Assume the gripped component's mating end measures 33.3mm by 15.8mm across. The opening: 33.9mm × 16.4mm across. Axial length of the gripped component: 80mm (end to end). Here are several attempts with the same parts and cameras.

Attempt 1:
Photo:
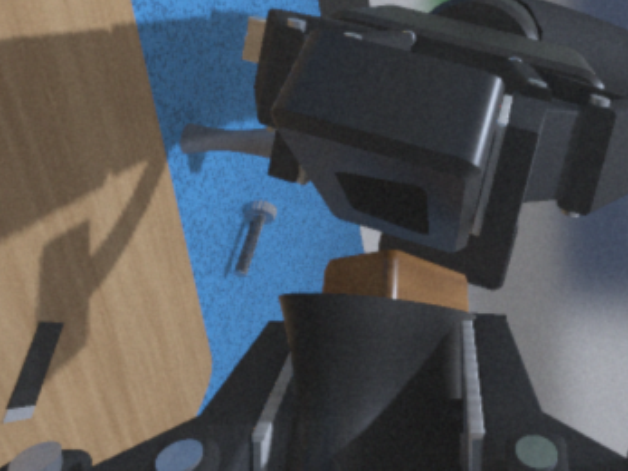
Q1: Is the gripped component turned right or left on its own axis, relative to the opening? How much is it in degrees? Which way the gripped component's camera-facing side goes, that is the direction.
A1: Left, 23.2°
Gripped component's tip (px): (397, 267)
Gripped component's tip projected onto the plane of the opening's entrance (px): (412, 216)

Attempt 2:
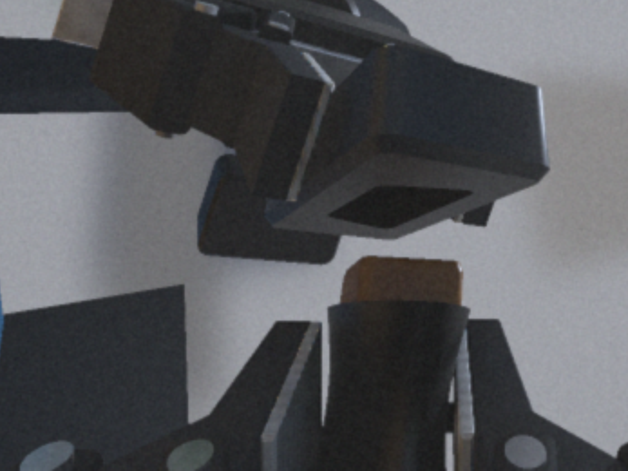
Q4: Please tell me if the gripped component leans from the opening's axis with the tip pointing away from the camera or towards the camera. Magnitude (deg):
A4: Towards, 1.7°
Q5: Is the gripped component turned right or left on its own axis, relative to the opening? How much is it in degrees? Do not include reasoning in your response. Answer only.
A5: Left, 14.8°
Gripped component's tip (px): (395, 267)
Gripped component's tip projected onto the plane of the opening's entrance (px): (398, 209)

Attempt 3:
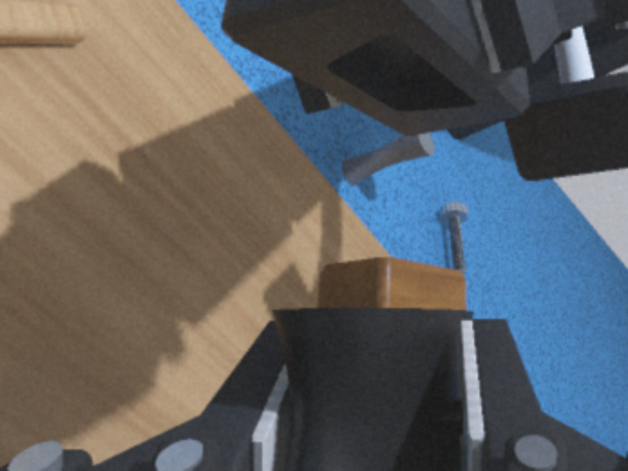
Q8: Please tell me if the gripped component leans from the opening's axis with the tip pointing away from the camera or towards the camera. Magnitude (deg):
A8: Towards, 0.2°
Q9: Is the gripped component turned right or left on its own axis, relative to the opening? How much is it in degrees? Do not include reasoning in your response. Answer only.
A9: Right, 3.4°
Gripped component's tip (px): (393, 267)
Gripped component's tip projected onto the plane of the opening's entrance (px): (396, 110)

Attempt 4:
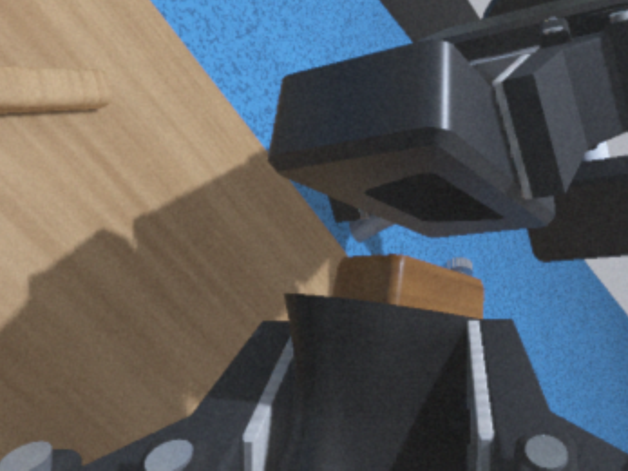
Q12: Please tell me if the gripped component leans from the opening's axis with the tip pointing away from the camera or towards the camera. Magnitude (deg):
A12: Towards, 2.6°
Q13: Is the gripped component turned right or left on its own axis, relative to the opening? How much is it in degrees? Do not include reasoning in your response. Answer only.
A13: Left, 0.6°
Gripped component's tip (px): (411, 267)
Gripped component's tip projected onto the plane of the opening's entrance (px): (413, 206)
